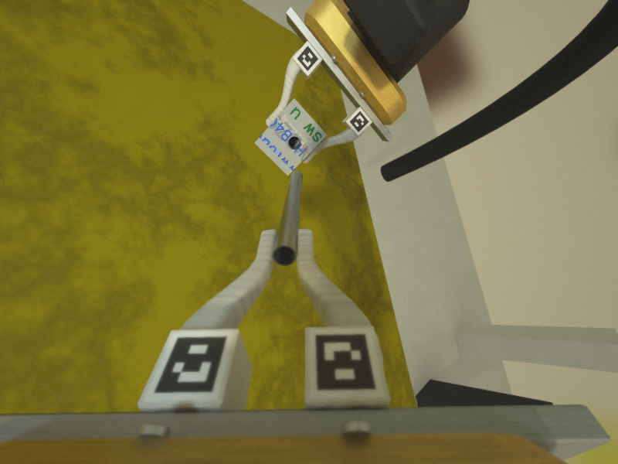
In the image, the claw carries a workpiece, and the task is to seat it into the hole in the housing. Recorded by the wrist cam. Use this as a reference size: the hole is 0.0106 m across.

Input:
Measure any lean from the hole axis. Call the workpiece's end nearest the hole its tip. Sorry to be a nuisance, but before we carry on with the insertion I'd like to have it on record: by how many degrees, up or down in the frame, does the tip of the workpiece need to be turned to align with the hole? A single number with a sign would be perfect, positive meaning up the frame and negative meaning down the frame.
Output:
-5.0°
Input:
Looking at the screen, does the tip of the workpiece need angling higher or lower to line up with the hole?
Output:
Lower
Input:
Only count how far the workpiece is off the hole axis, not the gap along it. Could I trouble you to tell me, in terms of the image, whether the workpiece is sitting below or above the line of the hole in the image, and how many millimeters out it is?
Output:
Below, 23.8 mm
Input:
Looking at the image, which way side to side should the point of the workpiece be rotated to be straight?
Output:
Left
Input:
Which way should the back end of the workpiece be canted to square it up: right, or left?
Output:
It should be canted right.
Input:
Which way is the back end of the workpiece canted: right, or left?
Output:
It's canted left.
